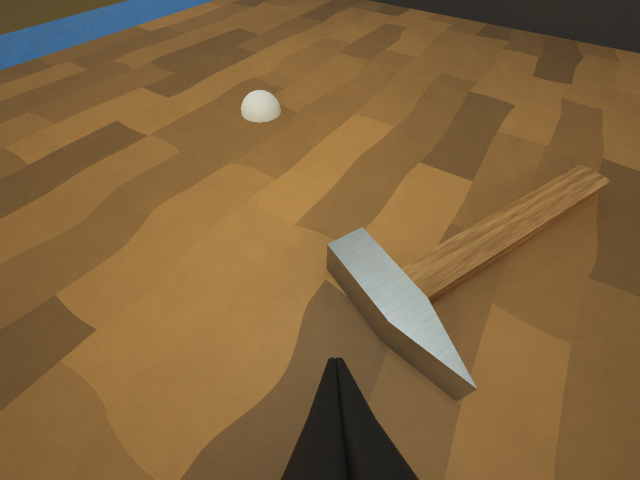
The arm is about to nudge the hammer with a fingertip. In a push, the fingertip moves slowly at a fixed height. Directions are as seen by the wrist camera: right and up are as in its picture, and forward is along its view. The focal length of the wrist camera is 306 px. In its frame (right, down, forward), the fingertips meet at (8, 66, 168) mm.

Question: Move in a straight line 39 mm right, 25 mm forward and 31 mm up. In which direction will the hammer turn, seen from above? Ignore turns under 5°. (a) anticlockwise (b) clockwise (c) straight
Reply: c
